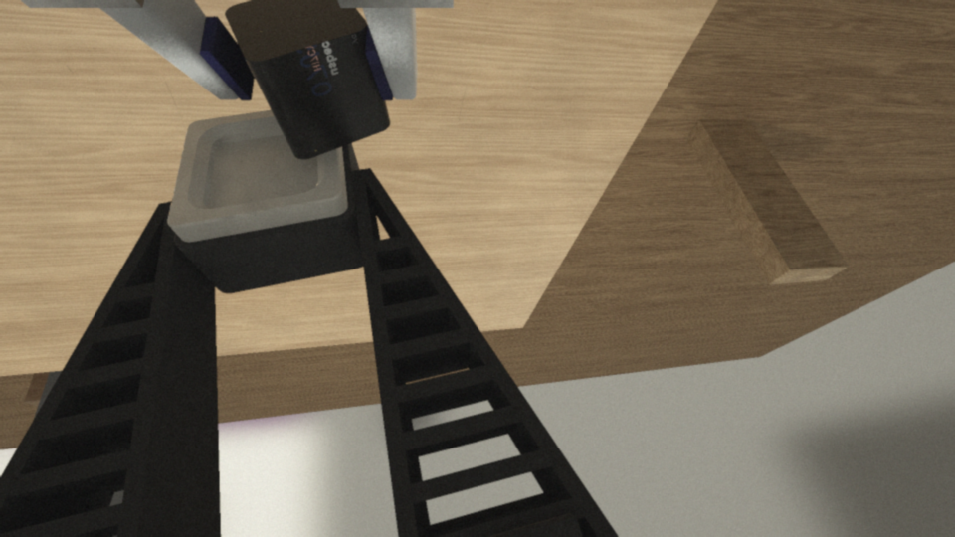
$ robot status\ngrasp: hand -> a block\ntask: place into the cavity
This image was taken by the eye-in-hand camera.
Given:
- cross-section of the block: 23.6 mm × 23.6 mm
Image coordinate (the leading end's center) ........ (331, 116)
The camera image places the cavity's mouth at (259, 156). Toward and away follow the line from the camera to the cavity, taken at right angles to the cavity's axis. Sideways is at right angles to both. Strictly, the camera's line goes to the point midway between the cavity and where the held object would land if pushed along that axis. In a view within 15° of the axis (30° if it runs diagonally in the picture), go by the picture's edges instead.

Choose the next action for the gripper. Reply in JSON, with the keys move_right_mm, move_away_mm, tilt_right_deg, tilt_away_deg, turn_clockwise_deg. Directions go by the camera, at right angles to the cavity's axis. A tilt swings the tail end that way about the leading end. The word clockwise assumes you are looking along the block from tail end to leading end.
{"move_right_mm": -18.5, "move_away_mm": -5.6, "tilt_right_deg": 2, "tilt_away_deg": 1, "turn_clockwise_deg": 15}
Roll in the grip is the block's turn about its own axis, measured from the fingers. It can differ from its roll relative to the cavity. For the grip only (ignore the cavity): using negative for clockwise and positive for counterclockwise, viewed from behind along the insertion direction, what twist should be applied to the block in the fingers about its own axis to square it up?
-29°
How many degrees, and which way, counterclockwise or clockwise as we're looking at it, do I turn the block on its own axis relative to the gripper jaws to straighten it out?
29 degrees clockwise
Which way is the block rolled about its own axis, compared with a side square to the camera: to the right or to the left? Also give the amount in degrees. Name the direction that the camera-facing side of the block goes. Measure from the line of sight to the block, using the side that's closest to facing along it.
right, 6°
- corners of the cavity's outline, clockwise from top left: (208, 131), (313, 115), (316, 184), (195, 204)
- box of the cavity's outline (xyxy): [195, 115, 316, 204]
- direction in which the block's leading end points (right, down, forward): [0.03, 0.55, 0.84]
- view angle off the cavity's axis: 54°
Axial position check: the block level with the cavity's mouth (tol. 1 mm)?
yes
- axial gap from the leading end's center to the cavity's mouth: 0.7 mm
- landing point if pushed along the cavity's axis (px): (331, 118)
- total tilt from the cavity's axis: 2°
